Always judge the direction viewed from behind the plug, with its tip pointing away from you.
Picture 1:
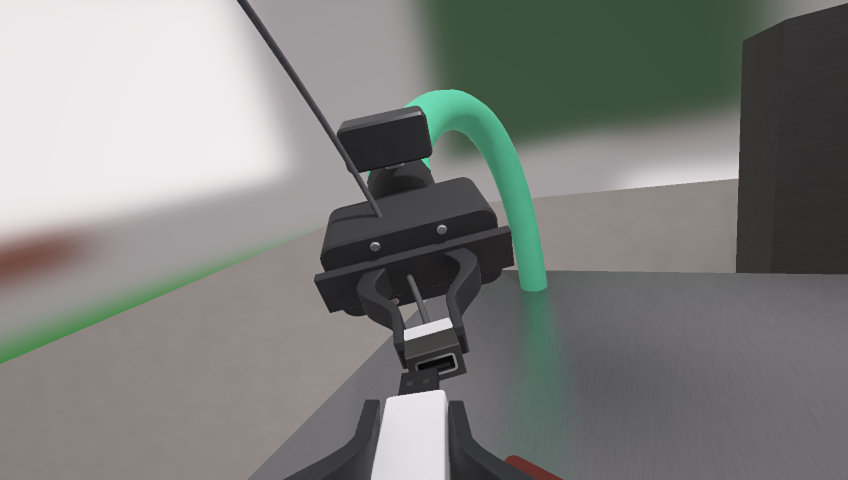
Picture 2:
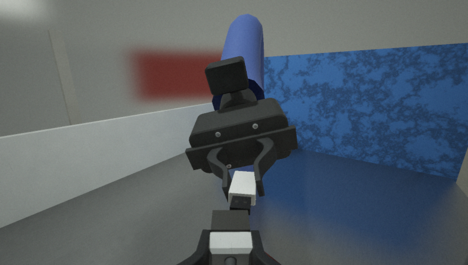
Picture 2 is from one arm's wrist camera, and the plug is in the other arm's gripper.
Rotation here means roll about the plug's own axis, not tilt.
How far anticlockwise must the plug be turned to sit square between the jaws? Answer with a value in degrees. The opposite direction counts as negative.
-14
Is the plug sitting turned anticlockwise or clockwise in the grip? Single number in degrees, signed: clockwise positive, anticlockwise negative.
-14
